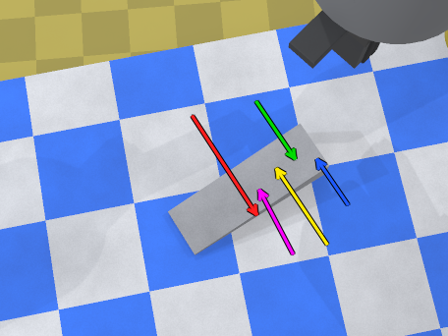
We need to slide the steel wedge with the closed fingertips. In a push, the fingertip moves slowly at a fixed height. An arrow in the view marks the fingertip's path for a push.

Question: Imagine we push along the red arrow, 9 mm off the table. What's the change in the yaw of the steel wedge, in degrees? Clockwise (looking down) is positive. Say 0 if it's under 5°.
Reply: -48
